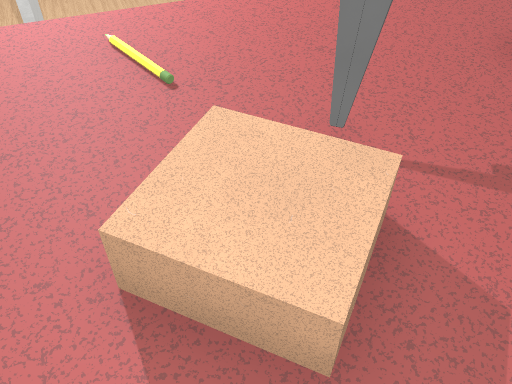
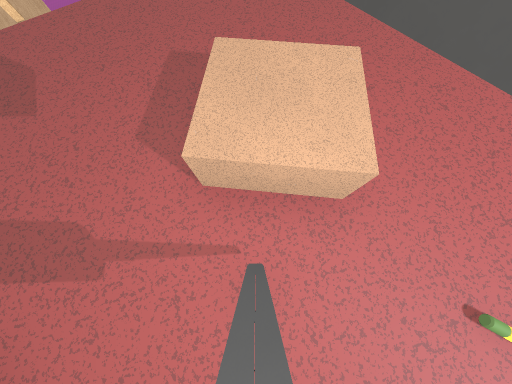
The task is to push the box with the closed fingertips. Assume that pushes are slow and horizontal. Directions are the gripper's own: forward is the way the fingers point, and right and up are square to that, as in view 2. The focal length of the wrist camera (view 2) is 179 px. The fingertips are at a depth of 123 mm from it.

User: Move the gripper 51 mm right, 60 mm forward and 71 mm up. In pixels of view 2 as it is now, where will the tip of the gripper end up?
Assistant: [315, 150]

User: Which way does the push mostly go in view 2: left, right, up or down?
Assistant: up

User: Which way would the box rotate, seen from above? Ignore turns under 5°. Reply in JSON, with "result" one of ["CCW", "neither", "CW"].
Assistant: {"result": "CCW"}
